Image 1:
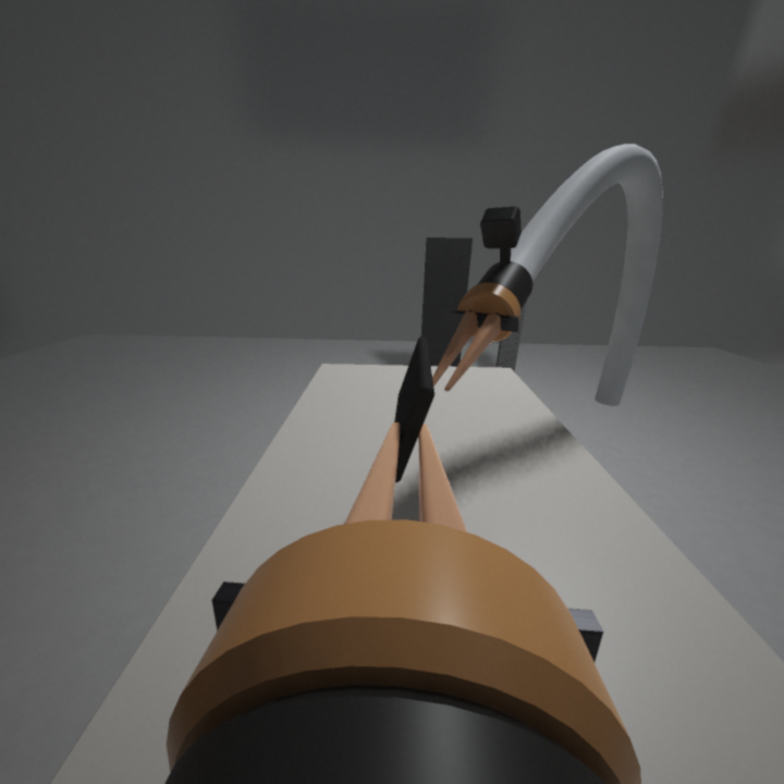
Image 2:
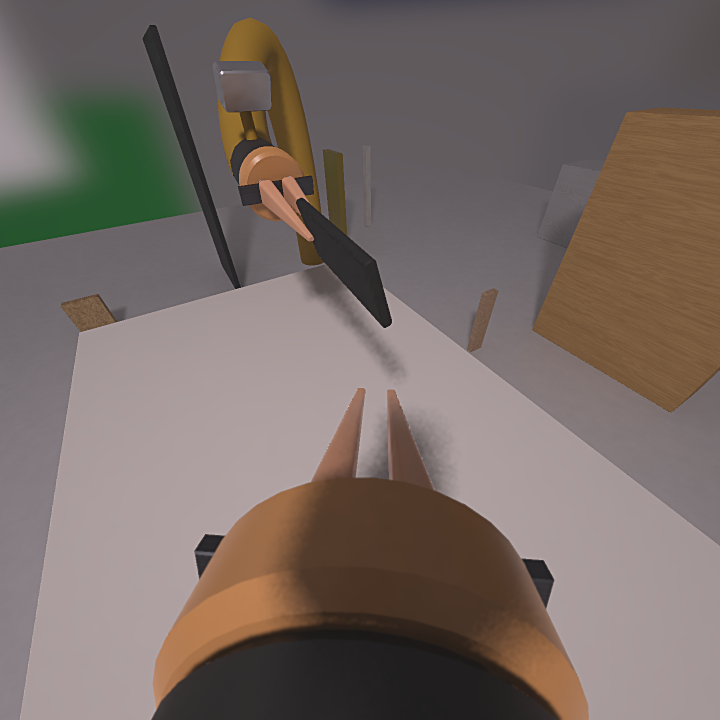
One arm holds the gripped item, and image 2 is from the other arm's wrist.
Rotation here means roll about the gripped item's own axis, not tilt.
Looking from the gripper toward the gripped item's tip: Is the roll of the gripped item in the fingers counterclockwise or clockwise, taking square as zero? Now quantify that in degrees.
17° clockwise
